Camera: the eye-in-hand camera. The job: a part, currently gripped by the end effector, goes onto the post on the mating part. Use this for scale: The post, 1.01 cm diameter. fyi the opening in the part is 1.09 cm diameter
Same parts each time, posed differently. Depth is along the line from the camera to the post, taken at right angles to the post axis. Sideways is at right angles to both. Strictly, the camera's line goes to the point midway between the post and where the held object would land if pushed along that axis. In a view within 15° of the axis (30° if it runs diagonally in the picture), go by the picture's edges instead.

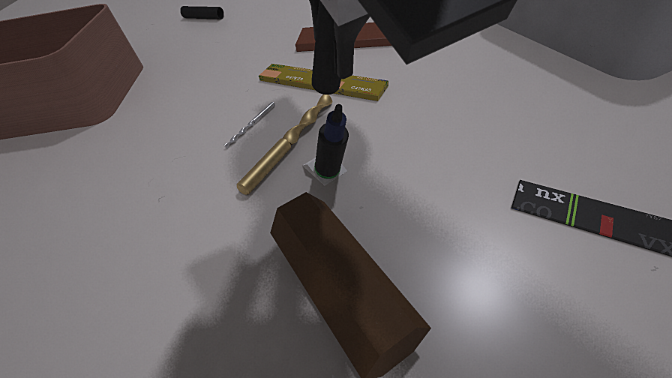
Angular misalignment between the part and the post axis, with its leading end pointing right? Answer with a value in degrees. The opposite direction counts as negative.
-1
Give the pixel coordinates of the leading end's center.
(325, 83)
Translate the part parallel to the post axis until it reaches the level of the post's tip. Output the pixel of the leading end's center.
(325, 84)
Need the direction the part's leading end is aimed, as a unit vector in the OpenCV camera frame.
[-0.13, 0.38, 0.92]

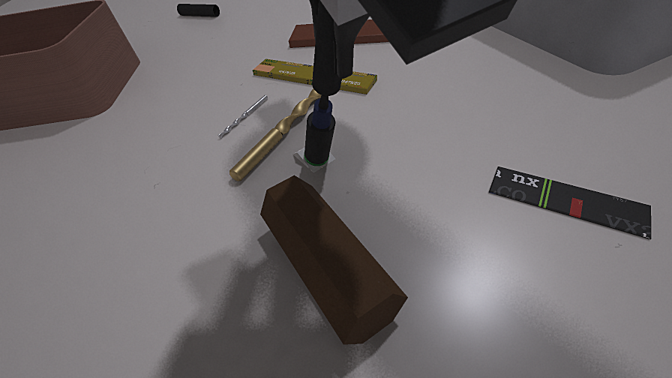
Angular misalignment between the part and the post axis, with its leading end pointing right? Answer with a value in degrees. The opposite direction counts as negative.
0
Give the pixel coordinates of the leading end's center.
(326, 85)
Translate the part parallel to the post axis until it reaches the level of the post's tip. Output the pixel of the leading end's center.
(325, 94)
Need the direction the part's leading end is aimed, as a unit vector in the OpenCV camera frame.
[-0.12, 0.41, 0.90]

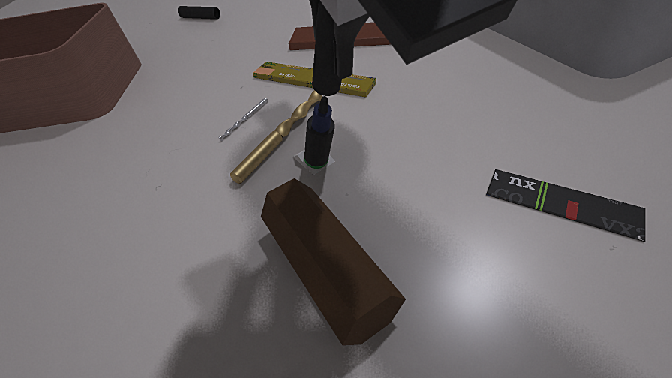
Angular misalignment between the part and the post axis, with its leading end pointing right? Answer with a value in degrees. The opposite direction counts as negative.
0
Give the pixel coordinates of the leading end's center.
(326, 85)
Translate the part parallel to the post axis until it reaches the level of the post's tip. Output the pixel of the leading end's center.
(324, 98)
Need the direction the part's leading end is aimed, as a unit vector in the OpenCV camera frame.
[-0.12, 0.41, 0.90]

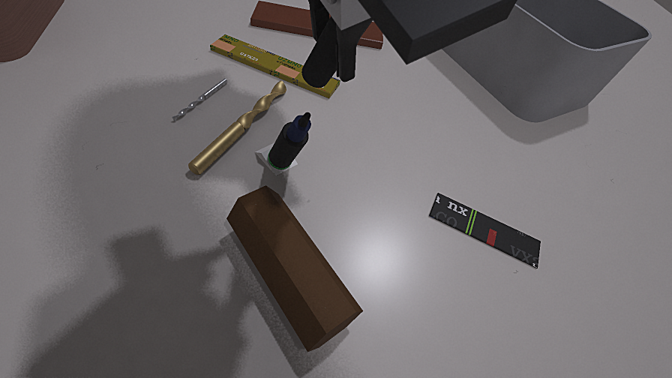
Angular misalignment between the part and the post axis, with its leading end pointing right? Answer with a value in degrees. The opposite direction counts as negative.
-2
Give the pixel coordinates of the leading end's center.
(315, 75)
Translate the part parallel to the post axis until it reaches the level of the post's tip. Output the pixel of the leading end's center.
(303, 95)
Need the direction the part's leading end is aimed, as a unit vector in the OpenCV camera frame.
[-0.40, 0.24, 0.89]

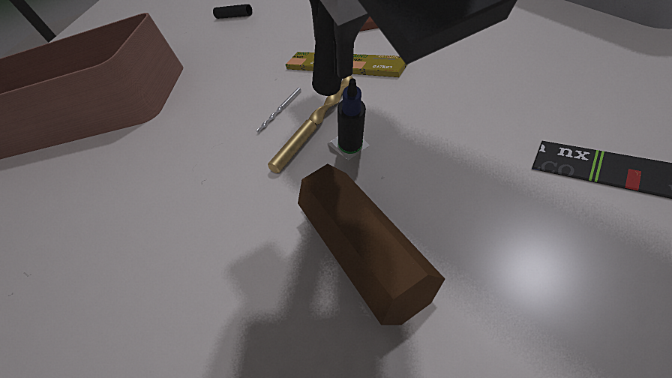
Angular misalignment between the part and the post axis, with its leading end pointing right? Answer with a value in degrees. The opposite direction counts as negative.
-8
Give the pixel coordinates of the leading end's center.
(326, 85)
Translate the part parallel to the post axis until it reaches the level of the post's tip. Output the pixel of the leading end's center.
(326, 91)
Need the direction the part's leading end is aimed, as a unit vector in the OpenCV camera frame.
[-0.12, 0.41, 0.90]

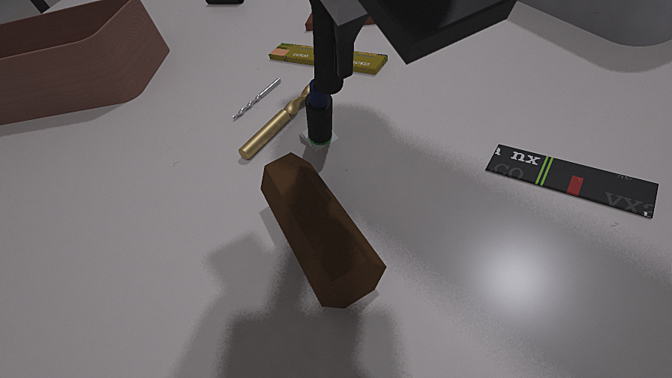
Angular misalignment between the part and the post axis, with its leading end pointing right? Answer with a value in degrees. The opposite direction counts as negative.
-1
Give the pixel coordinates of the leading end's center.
(328, 83)
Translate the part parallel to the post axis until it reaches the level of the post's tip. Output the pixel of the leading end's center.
(328, 93)
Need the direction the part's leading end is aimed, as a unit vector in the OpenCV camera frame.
[-0.03, 0.35, 0.94]

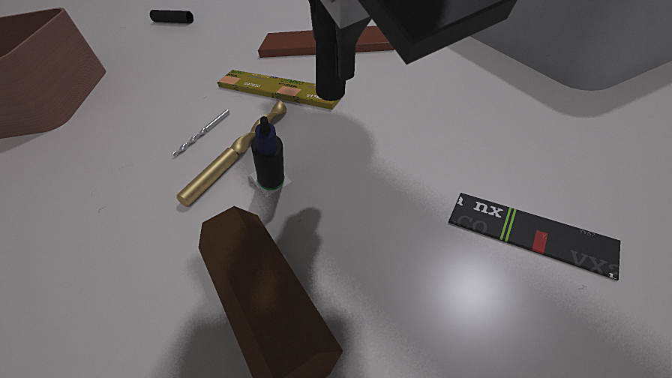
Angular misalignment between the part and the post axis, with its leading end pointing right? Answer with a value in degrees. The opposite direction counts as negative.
4
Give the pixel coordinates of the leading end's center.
(330, 91)
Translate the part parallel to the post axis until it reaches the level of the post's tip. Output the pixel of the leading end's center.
(329, 96)
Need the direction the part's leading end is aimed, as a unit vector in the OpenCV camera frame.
[-0.04, 0.56, 0.83]

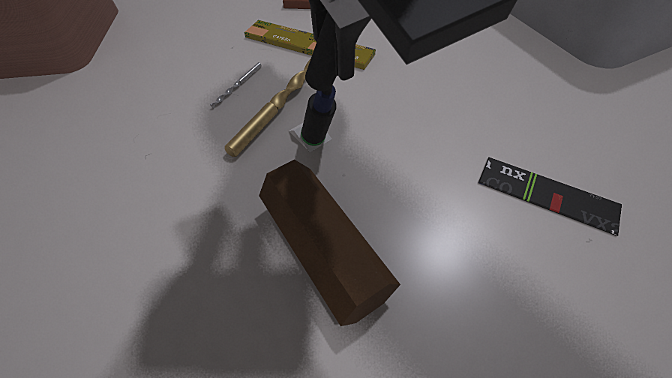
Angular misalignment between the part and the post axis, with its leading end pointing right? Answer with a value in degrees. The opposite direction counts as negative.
-5
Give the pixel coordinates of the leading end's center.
(319, 79)
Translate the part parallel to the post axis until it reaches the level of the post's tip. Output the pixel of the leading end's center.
(318, 81)
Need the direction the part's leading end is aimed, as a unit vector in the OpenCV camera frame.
[-0.30, 0.31, 0.90]
